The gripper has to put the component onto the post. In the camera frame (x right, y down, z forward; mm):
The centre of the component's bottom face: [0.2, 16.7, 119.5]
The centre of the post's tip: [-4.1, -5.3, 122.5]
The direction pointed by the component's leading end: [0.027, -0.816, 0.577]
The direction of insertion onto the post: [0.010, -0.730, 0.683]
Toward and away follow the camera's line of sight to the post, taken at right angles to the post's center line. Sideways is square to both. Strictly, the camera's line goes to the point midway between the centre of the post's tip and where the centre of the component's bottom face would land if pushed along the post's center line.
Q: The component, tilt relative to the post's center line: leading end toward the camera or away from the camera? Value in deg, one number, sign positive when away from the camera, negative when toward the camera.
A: -8

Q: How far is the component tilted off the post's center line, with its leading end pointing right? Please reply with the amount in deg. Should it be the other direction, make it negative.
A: 1

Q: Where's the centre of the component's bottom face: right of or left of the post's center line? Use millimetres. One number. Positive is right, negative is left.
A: 5.0

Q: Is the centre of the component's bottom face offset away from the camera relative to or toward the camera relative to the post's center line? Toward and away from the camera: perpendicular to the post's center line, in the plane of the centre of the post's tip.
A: Away
